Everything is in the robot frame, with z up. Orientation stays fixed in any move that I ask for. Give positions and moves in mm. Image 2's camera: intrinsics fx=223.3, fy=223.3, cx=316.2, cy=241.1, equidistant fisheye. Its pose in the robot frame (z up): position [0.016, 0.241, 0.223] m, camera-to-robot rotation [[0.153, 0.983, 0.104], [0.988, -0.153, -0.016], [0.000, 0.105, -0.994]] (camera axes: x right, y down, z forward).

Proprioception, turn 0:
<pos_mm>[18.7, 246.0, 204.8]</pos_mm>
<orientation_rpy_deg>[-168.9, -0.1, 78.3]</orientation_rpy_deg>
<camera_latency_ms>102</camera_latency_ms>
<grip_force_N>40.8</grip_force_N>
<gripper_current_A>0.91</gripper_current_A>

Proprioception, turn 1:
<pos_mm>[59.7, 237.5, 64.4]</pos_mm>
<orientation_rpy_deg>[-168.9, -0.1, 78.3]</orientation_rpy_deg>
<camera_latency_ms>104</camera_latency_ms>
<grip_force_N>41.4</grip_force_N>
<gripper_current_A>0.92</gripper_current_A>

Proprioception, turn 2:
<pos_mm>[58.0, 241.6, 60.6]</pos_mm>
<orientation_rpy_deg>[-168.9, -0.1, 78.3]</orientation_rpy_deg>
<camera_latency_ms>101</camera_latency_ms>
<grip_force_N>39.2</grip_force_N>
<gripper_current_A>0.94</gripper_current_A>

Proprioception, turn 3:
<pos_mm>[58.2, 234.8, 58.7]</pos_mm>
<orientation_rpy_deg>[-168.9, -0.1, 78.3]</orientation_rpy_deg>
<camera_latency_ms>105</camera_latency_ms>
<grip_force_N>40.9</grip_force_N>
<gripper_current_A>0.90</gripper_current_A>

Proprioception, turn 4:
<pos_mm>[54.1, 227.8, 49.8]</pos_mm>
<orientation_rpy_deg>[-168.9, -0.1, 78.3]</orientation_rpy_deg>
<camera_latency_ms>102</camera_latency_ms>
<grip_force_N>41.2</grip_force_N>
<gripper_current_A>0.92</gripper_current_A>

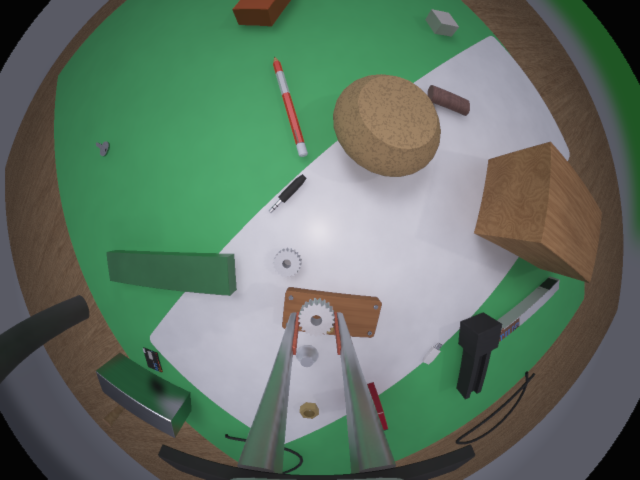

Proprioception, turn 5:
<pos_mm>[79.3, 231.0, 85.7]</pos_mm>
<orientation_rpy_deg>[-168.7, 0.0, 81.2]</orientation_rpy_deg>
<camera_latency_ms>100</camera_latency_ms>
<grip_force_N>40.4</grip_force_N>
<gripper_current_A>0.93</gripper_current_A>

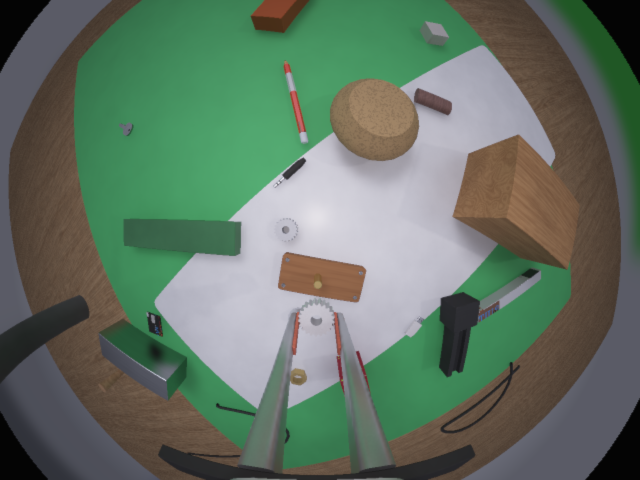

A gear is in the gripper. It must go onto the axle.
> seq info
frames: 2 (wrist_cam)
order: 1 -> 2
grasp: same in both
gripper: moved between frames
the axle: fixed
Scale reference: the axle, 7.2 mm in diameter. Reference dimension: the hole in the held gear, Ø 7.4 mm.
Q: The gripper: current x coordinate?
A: 79.3
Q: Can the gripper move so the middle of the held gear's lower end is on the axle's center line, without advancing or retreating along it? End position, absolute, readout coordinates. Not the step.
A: [72.3, 232.9, 85.7]
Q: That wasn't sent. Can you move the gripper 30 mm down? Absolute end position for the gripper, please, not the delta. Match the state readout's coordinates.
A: [79.3, 231.0, 55.7]
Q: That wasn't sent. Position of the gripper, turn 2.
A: [58.0, 241.6, 60.6]
